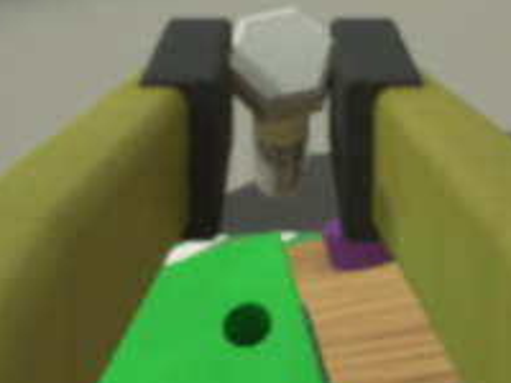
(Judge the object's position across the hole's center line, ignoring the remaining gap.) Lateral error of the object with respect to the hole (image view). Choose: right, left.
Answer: Right
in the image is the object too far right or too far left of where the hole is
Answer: too far right
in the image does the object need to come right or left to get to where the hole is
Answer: left
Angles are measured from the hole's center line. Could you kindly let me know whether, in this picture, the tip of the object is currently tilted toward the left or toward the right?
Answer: The tip is tilted toward the left.
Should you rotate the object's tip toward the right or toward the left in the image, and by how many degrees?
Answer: Toward the right, 4°
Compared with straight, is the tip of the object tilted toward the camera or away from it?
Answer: The tip is tilted 21° away from the camera.
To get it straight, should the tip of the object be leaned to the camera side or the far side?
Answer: Lean it 21° to the camera side.
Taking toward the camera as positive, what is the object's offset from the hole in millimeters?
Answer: -5 mm
